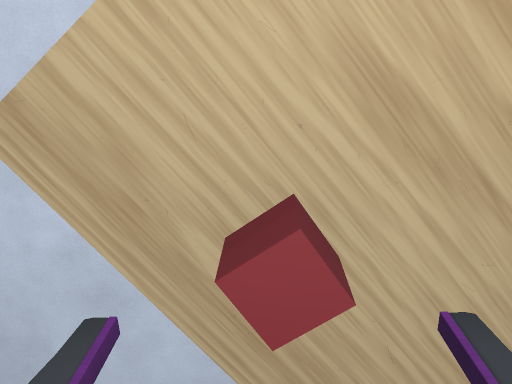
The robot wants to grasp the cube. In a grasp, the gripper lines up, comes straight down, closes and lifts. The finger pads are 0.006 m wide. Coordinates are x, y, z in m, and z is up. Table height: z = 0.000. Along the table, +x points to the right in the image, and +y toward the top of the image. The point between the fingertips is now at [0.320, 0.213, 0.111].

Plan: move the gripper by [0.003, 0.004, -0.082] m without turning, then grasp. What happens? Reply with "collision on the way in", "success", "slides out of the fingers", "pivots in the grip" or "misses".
misses

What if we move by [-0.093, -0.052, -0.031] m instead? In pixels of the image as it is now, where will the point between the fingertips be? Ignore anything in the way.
[32, 380]

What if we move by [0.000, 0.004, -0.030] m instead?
[274, 253]

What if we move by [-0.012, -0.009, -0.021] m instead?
[238, 303]

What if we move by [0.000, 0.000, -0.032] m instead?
[274, 262]

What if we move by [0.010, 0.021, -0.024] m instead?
[309, 214]
